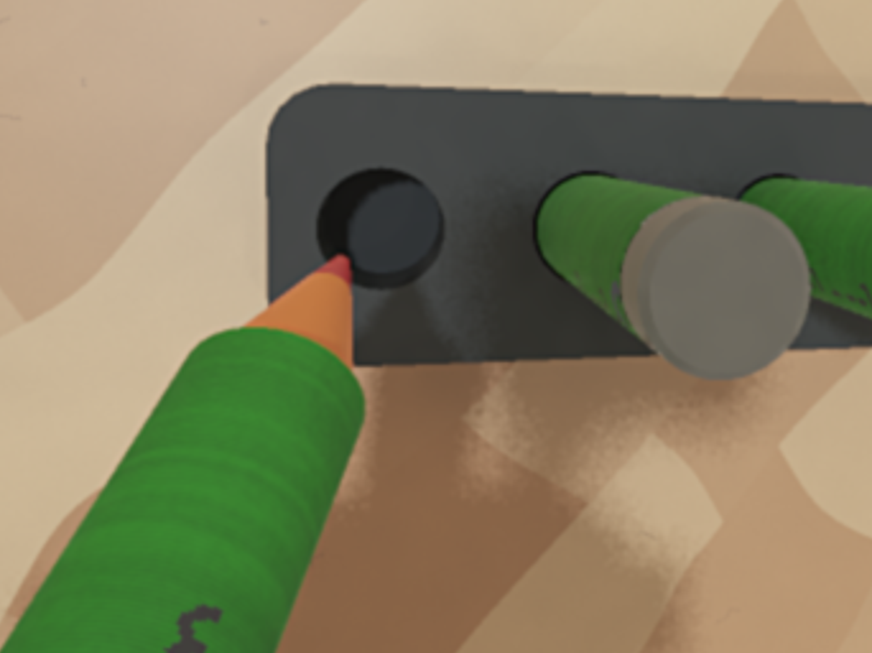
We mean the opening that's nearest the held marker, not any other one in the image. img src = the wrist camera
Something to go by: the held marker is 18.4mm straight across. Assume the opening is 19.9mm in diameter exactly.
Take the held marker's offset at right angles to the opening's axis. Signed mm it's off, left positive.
4.1 mm
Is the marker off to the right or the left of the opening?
It's off to the left.
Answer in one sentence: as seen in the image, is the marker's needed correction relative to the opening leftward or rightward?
Its needed correction is rightward.
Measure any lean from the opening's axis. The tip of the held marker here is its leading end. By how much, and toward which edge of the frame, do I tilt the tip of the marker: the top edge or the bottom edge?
28° toward the bottom edge
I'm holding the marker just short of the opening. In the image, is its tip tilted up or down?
Up
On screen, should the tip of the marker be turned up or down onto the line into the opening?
down
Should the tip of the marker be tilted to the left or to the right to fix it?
The tip should be tilted to the left.
